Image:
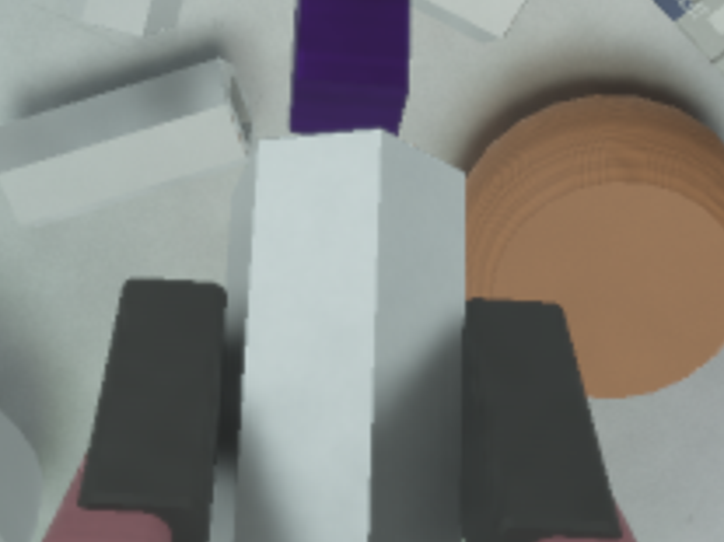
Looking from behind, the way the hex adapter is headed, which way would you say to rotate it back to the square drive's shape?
Clockwise.
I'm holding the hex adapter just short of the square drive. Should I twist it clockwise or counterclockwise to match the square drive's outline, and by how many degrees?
Clockwise, 20 degrees.
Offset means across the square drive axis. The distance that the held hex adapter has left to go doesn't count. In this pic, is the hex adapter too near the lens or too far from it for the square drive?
Too near
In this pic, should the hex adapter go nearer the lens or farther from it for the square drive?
Farther
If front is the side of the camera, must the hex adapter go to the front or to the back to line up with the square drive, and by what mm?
To the back, 2.2 mm.
